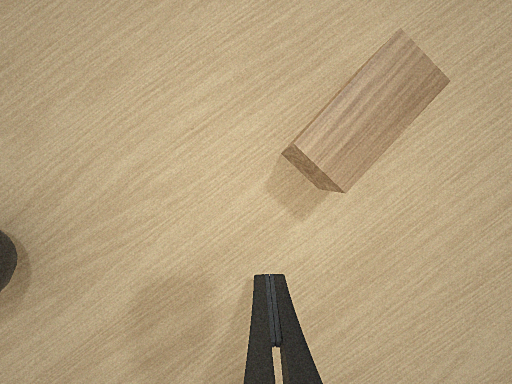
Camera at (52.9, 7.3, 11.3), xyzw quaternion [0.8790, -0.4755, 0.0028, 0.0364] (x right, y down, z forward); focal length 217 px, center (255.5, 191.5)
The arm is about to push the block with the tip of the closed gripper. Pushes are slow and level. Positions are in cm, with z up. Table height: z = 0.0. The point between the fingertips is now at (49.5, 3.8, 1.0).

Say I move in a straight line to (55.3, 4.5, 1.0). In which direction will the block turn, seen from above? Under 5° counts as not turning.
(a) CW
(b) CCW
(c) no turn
c
